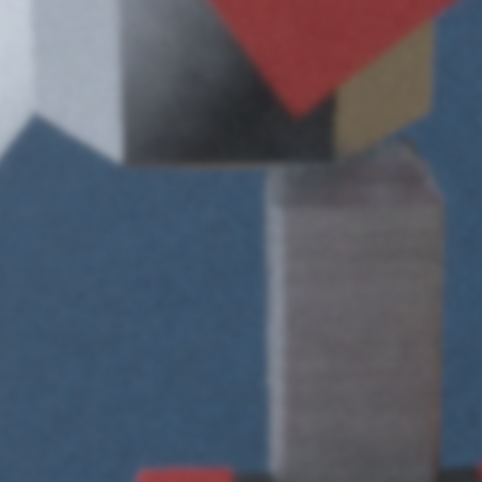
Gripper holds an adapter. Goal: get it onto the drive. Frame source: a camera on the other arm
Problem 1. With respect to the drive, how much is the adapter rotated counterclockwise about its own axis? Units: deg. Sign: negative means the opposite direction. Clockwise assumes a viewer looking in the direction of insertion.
-3
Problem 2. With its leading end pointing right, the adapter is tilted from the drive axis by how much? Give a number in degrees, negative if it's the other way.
-1
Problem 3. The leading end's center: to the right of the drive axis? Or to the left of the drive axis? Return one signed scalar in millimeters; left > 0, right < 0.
+6.9
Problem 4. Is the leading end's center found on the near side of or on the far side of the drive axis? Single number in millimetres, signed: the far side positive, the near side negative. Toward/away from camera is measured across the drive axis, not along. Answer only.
+4.0
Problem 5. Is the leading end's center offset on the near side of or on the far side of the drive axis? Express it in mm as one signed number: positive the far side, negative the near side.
+4.0
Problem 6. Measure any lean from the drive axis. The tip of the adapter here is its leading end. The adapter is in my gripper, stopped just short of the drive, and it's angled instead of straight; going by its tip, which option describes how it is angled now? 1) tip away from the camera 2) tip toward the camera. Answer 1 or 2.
1
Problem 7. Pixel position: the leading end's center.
(232, 116)
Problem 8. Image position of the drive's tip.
(352, 150)
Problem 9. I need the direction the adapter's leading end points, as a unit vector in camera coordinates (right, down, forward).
[0.01, 0.90, 0.44]
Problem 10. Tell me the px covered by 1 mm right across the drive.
17.7
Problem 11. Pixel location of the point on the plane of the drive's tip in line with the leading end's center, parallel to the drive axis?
(232, 137)
